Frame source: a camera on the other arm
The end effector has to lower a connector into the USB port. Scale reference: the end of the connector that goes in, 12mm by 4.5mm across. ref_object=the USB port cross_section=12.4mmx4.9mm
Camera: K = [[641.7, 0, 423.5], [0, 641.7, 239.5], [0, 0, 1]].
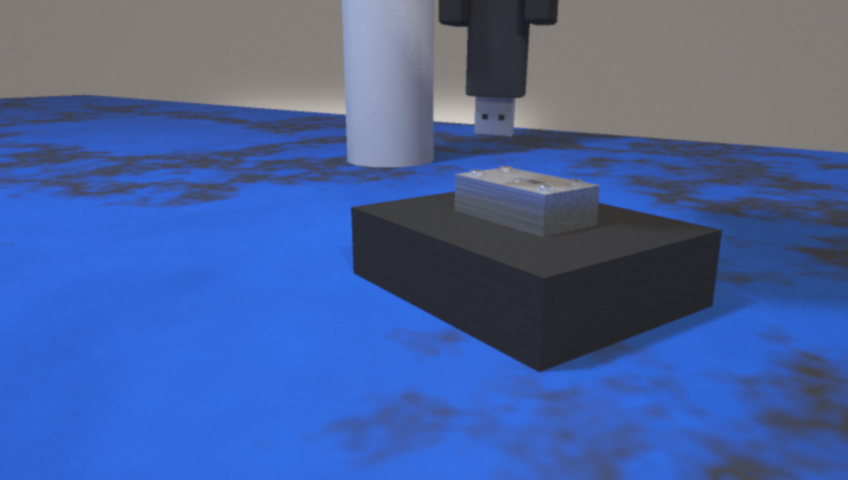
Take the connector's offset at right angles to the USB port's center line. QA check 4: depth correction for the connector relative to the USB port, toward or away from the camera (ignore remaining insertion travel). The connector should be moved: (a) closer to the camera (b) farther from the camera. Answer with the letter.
b
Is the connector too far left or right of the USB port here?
left
